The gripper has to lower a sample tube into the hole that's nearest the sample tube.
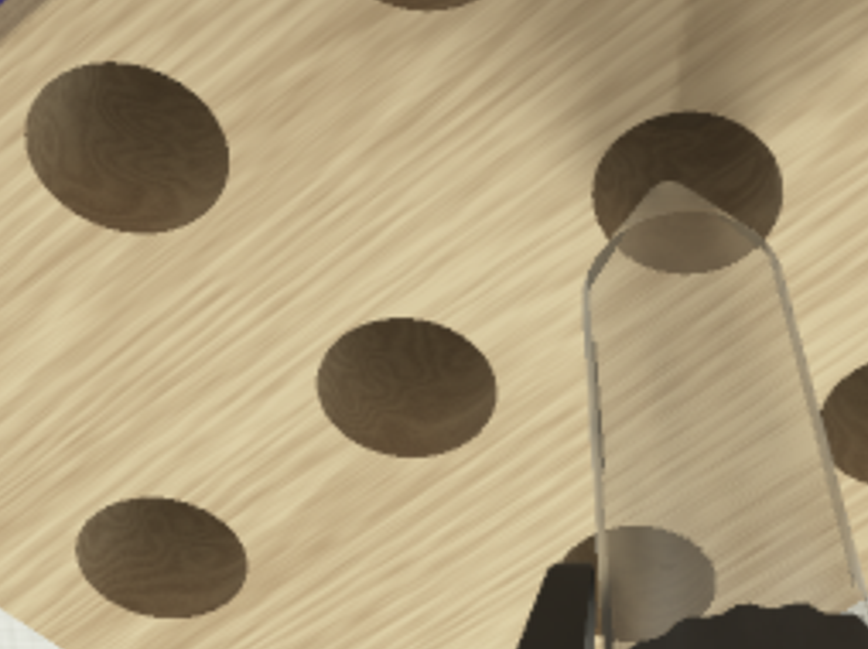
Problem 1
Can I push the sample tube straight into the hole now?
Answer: No. Swing the sample tube's back end 4° left, pivoting on its tip. Move the sample tube 2.6 mm right and 3.6 mm to the far side. Then push it straight in.
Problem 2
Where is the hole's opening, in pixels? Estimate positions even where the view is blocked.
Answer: (687,195)
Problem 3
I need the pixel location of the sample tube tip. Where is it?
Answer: (668,201)
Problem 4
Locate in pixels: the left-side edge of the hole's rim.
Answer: (592,200)
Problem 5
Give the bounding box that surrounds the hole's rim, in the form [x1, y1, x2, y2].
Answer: [592, 111, 783, 274]
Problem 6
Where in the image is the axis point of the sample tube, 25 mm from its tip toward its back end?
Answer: (686,313)
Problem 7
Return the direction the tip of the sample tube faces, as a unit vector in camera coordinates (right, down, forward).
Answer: [-0.11, -0.51, 0.85]
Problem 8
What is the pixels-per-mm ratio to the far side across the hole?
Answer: 6.2
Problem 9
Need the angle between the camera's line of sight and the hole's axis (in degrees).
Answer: 32
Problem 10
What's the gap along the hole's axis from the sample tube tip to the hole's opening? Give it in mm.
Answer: 7.1 mm
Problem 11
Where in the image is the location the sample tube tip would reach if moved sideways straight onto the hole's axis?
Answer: (689,223)
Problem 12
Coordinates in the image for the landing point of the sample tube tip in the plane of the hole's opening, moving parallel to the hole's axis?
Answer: (667,173)
